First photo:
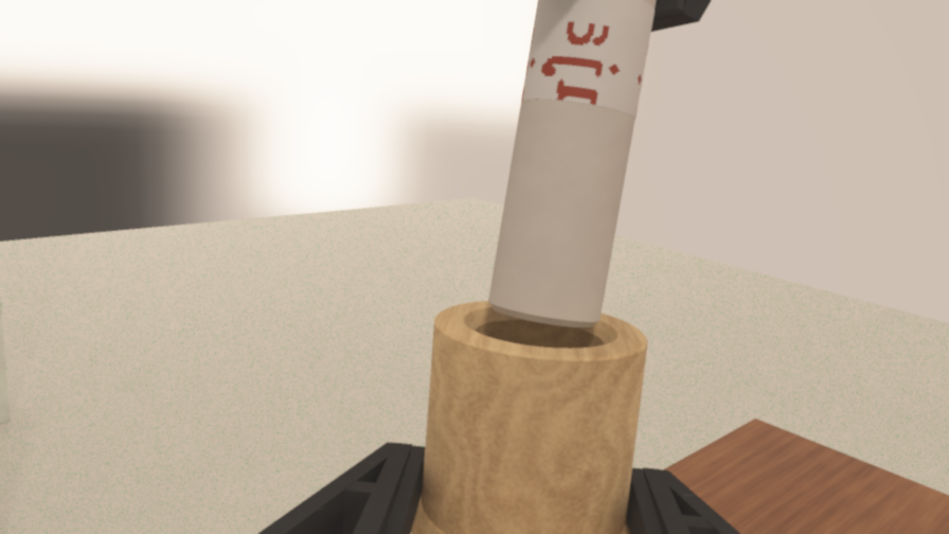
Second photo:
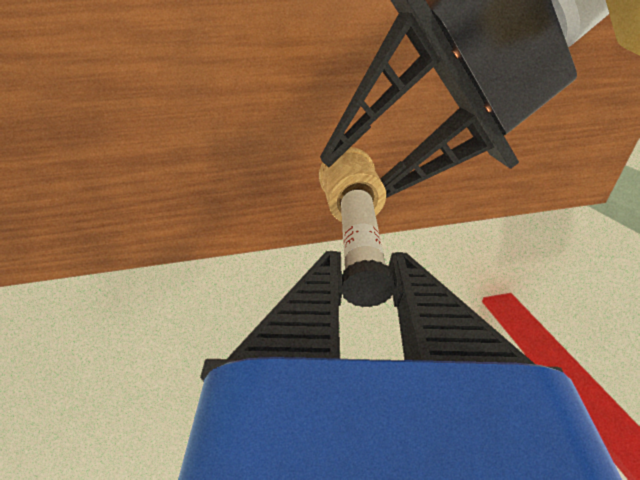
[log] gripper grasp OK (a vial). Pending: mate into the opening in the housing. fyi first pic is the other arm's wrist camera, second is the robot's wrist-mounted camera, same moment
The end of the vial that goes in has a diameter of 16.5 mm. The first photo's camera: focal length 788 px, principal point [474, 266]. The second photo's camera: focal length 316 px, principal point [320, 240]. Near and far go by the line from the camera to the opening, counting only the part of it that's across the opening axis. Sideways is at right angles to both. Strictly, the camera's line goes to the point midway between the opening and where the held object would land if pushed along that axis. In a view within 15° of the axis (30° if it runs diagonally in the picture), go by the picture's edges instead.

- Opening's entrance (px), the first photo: [540, 325]
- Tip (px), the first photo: [542, 316]
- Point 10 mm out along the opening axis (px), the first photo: [546, 258]
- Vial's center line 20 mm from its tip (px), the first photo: [565, 181]
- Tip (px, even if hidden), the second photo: [356, 202]
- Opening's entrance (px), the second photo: [357, 200]
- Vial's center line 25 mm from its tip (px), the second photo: [360, 231]
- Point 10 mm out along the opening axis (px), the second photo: [361, 210]
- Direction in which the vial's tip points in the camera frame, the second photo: [0.02, -0.63, 0.78]
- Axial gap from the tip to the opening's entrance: 1.1 mm
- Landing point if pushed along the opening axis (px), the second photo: [356, 201]
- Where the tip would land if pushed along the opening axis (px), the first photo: [541, 324]

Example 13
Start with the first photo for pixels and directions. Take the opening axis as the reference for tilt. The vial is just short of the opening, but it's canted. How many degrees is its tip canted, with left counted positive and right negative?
+4°

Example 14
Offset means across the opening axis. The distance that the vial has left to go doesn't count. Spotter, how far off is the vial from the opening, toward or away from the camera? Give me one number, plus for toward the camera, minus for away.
-0.8 mm

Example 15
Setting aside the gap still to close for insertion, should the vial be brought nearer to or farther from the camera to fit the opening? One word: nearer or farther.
nearer

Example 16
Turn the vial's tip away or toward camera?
away

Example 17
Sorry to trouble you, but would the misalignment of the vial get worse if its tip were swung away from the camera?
No

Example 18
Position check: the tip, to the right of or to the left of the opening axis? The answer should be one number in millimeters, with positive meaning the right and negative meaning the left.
0.2
